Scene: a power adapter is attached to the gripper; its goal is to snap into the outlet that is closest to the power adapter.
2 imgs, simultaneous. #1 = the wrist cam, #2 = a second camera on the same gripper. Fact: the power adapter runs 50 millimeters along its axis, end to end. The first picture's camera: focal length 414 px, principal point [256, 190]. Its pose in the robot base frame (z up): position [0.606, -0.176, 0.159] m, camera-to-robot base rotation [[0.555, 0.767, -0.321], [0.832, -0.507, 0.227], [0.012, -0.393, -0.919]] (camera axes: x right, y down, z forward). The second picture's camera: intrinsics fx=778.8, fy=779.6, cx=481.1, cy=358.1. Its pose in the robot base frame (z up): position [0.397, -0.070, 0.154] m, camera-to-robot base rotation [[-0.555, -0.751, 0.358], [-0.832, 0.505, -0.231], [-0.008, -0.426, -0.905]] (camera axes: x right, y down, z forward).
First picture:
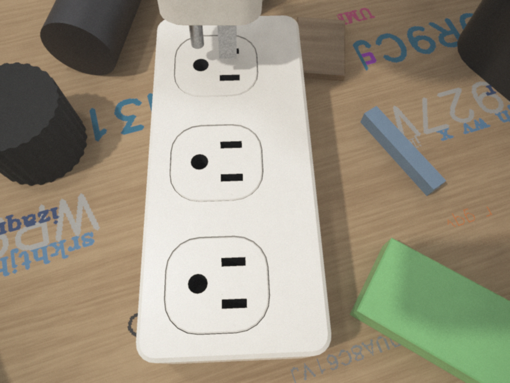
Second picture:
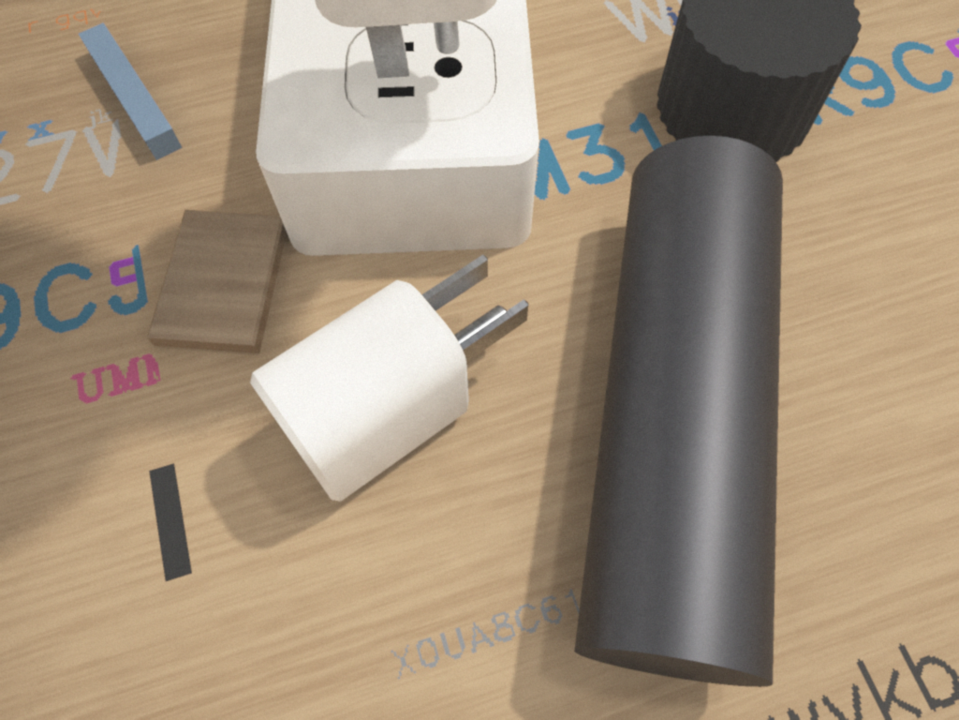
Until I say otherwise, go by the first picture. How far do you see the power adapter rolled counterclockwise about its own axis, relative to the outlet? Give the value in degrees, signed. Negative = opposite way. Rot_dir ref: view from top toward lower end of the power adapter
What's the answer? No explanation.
0
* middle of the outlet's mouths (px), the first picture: [216, 64]
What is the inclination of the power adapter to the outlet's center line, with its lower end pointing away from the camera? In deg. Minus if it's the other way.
-5
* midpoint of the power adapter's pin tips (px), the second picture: [419, 48]
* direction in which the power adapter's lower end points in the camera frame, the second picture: [0.04, 0.34, 0.94]
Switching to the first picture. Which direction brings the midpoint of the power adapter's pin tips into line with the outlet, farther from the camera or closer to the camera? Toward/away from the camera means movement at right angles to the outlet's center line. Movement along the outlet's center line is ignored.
closer
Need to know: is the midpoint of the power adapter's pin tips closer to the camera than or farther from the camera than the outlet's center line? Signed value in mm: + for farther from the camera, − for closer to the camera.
2
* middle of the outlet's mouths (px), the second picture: [420, 68]
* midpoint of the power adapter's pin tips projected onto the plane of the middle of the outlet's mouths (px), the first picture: [215, 59]
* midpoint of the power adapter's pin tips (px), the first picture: [213, 45]
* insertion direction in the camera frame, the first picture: [-0.01, 0.39, 0.92]
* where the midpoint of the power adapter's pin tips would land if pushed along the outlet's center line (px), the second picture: [421, 77]
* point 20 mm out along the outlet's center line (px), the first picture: [211, 25]
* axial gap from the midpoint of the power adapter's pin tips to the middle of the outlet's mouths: 8 mm
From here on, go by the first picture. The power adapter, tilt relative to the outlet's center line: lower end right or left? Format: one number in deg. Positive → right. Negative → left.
-2
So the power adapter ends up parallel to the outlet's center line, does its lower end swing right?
yes
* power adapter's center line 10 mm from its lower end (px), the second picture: [413, 10]
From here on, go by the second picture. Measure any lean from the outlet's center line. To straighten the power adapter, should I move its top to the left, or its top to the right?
Top to the right
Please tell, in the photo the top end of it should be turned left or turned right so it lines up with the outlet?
right
